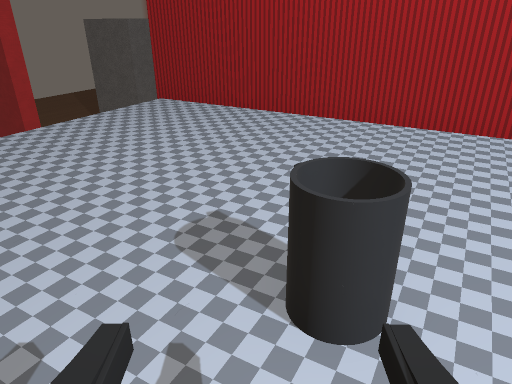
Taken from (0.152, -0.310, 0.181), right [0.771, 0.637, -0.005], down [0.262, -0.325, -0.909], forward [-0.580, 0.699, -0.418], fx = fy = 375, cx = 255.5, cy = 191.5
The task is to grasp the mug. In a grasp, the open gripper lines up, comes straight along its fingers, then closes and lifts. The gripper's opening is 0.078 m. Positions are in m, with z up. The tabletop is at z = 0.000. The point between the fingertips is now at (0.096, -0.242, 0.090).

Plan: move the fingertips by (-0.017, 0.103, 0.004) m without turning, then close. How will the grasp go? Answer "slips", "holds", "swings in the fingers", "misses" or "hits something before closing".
slips

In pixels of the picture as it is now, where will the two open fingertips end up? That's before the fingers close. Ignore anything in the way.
(281, 199) and (429, 199)

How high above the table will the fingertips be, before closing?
0.094 m
